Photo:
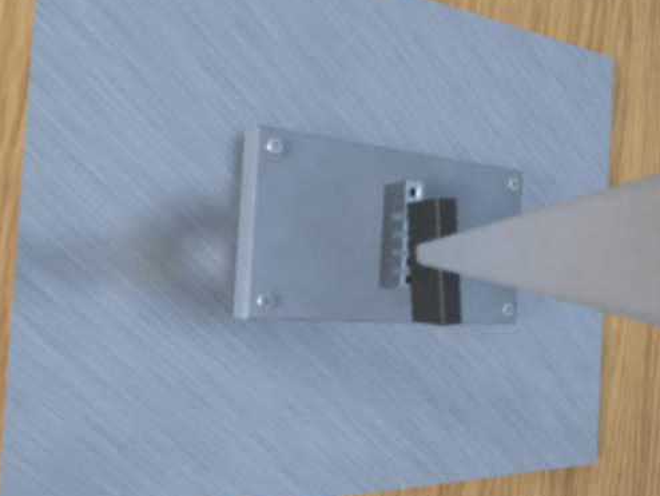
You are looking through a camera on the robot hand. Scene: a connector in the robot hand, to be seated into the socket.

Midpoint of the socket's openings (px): (411, 235)
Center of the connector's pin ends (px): (395, 261)
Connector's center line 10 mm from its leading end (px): (415, 261)
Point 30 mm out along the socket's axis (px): (478, 231)
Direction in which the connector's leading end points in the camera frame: [-0.48, 0.00, 0.88]
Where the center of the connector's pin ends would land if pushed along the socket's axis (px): (393, 261)

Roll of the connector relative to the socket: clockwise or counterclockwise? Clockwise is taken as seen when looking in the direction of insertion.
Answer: Counterclockwise

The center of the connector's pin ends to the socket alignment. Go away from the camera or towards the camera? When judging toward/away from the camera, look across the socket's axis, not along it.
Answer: Away

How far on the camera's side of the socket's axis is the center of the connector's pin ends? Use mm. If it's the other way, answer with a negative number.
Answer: 6.5

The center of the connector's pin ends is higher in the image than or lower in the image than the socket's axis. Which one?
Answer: Lower

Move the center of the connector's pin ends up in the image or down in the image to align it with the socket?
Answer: Up
